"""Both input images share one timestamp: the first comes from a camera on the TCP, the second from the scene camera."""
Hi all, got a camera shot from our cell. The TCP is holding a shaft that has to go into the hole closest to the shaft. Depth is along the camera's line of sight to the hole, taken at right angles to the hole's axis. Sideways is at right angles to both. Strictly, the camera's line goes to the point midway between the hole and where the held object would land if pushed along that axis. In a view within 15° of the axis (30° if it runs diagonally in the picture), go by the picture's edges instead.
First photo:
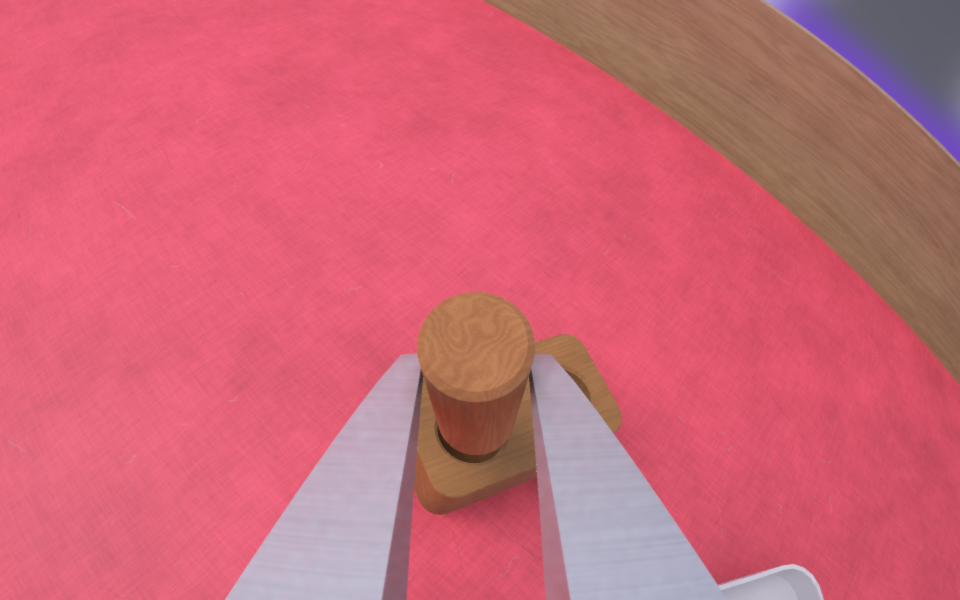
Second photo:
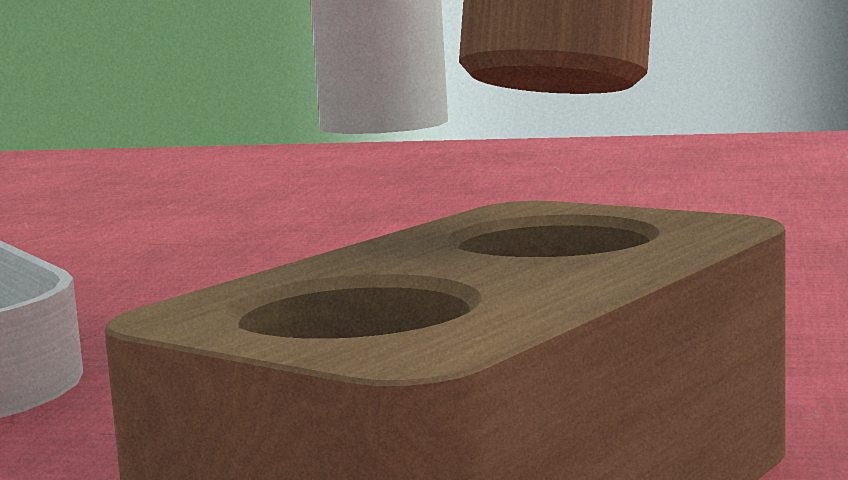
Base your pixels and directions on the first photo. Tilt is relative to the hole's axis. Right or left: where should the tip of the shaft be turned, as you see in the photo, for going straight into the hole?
left
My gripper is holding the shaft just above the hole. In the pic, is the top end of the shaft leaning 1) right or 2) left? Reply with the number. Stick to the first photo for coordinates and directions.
2
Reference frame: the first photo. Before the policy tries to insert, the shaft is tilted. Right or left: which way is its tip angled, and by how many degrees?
Right, 7 degrees
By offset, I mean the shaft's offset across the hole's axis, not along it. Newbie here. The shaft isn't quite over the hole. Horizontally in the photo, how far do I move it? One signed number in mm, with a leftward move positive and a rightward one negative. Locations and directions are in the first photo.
-1.0 mm
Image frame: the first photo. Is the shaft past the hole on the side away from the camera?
No
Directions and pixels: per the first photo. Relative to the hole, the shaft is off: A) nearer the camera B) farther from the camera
A
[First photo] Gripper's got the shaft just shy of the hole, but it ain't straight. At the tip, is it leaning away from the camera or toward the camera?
Away
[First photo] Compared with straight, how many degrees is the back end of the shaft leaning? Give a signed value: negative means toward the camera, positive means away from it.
-14°
